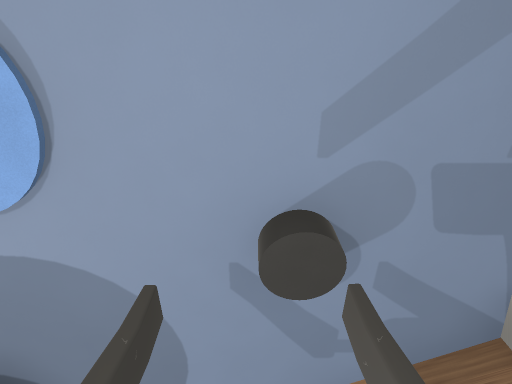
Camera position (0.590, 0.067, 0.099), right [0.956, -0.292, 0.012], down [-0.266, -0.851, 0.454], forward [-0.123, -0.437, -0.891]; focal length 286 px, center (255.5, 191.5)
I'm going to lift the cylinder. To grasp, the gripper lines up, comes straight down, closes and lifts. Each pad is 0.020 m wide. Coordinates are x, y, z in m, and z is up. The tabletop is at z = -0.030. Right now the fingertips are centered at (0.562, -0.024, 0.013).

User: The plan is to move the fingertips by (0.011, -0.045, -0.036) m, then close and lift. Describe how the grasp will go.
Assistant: The fingers miss it, and close on air.
